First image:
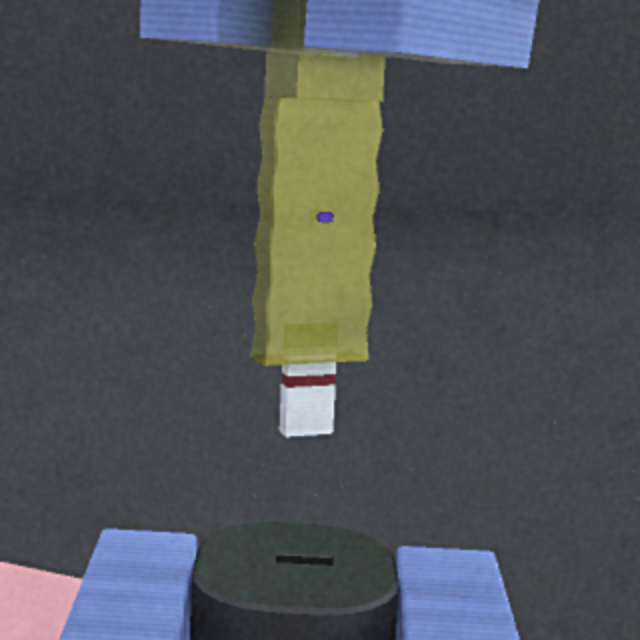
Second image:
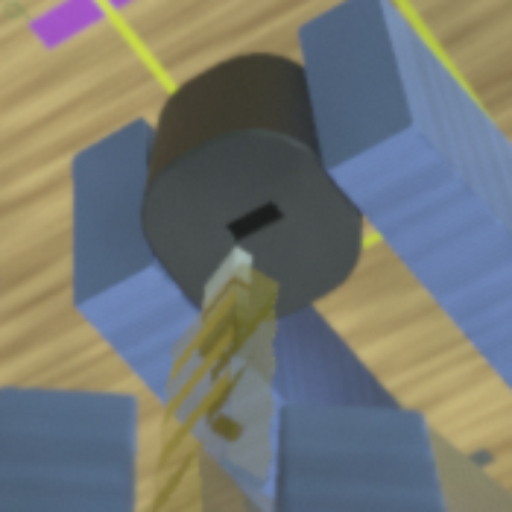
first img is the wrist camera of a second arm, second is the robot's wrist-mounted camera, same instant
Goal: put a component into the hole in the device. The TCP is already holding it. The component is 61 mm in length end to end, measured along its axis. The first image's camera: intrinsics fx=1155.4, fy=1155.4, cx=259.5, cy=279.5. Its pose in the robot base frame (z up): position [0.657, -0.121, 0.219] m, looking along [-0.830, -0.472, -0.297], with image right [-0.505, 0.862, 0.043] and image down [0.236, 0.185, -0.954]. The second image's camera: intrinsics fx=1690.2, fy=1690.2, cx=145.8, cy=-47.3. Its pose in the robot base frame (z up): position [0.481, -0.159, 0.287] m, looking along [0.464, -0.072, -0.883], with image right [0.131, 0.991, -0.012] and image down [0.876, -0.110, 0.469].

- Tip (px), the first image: x=305, y=432
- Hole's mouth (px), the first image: x=304, y=559
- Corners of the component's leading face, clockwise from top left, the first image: x=279, y=432, x=326, y=428, x=332, y=433, x=285, y=437
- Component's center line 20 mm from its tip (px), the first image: x=316, y=214
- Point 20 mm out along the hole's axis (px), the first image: x=314, y=344
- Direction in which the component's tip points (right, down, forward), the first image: [-0.04, 0.98, 0.17]
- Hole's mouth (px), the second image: x=254, y=221
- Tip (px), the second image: x=228, y=269
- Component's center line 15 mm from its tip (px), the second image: x=218, y=379
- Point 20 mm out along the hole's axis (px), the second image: x=245, y=354
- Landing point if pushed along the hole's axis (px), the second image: x=234, y=201
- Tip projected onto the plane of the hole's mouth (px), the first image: x=300, y=547
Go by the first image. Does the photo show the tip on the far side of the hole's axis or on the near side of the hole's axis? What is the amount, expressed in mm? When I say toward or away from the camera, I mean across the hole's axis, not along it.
2.7 mm to the far side
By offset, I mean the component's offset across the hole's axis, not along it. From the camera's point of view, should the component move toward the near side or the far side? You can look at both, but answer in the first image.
Toward the near side.
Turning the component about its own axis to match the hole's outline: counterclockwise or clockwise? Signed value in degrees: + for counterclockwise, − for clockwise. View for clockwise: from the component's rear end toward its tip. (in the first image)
-23
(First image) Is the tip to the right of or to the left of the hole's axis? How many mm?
0.4 mm left
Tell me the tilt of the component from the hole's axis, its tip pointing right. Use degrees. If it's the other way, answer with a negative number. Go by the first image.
0
